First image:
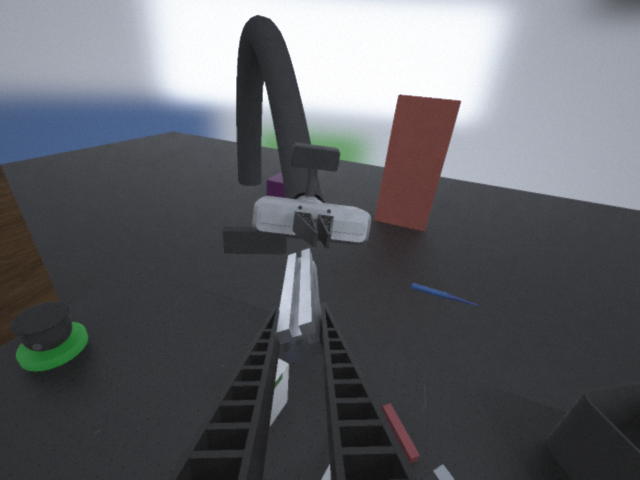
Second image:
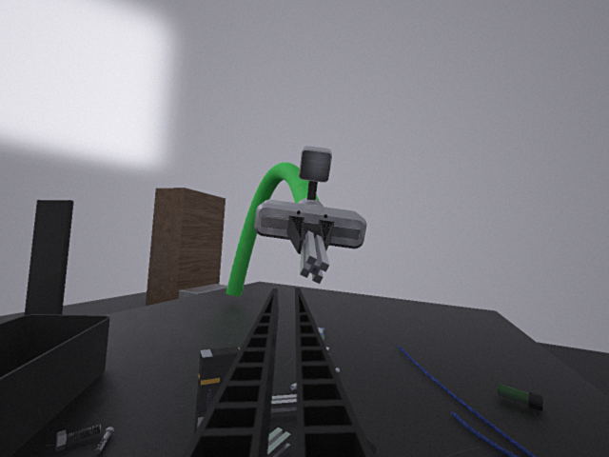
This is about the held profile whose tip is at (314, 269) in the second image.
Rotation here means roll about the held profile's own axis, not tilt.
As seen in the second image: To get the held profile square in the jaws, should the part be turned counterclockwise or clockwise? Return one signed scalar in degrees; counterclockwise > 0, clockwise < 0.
19
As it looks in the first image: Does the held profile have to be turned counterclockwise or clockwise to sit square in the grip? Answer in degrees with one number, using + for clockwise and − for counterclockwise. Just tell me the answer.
19
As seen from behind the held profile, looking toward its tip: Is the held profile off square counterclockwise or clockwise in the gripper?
counterclockwise
